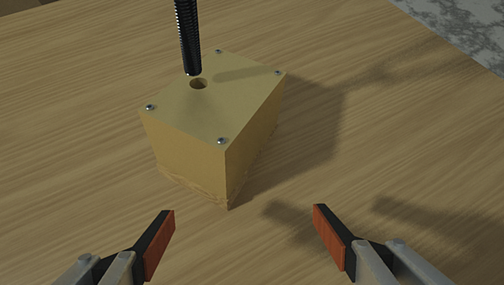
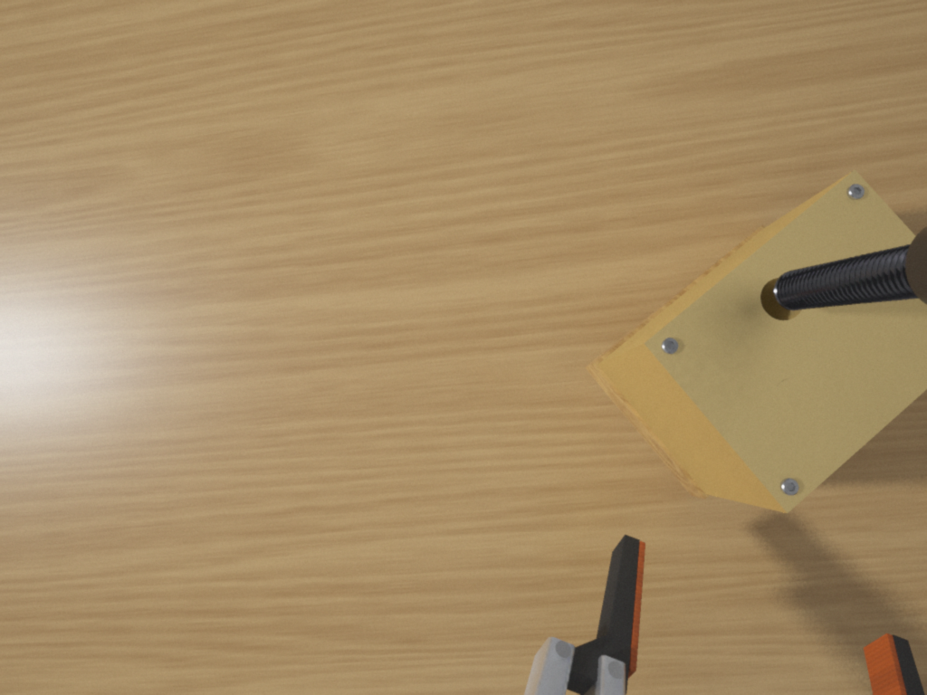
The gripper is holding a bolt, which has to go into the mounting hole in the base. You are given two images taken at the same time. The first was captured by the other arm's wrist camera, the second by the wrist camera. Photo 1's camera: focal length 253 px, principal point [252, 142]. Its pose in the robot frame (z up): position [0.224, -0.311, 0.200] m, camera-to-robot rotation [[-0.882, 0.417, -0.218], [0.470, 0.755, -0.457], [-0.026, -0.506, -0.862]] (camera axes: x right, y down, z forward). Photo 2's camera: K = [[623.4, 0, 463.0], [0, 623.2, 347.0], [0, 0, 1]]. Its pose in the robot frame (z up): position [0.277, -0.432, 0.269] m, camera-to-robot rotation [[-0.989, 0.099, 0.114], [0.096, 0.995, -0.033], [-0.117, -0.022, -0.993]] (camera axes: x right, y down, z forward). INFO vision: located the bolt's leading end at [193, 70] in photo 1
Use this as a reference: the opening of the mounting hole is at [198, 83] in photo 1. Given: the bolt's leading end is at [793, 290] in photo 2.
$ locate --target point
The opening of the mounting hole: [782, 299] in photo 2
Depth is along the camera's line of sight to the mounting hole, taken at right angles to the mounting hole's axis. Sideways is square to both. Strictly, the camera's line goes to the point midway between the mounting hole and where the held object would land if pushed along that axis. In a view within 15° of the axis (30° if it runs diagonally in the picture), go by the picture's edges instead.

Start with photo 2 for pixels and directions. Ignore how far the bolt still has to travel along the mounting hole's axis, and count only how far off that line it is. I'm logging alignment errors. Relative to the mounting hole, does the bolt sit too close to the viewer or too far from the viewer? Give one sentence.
It sits too close to the viewer.
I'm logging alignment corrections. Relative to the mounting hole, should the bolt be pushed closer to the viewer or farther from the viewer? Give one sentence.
It should be pushed farther from the viewer.
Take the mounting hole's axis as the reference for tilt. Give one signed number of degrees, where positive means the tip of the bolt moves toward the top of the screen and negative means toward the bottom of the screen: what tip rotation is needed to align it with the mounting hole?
-7
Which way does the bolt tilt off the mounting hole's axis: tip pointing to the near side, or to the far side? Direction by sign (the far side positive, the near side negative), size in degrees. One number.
3
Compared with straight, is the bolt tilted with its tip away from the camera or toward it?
It's tilted with its tip away from the camera.
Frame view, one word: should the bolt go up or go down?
down
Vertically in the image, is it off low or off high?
High
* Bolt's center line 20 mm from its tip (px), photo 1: [190, 45]
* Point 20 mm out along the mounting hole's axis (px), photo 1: [195, 58]
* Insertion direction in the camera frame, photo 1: [-0.06, 0.64, 0.77]
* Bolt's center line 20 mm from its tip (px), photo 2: [835, 283]
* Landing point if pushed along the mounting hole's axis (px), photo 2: [773, 298]
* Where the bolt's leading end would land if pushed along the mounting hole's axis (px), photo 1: [195, 83]
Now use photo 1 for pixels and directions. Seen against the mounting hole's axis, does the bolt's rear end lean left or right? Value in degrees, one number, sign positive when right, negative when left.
1
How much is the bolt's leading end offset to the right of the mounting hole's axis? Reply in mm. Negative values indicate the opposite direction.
-2.7
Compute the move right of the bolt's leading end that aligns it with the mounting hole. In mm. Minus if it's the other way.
2.7
